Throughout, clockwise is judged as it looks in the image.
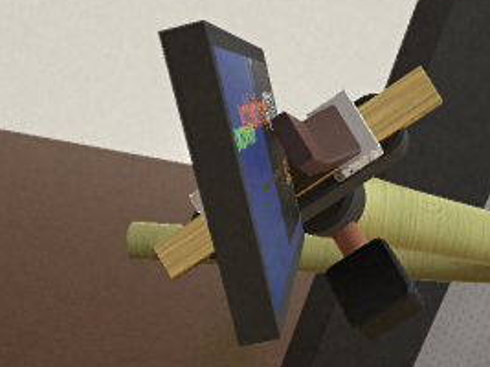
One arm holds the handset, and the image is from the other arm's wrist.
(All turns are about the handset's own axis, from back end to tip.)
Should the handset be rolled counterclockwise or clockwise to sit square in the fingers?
counterclockwise
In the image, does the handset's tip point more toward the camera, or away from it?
toward
